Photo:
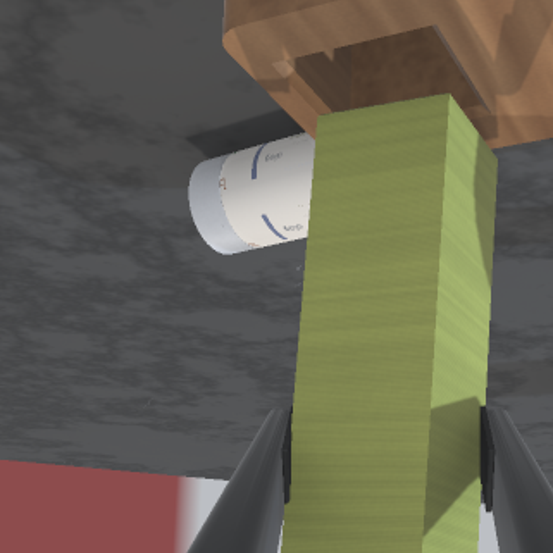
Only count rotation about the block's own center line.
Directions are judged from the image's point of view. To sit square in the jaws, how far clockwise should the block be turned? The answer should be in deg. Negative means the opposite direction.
25
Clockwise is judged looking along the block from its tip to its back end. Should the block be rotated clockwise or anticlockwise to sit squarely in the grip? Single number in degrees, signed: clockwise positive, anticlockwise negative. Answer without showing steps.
-25
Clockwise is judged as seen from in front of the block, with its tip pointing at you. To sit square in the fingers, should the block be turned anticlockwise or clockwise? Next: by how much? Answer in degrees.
anticlockwise, 25°
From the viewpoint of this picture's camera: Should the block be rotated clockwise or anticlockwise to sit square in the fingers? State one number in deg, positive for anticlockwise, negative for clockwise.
-25
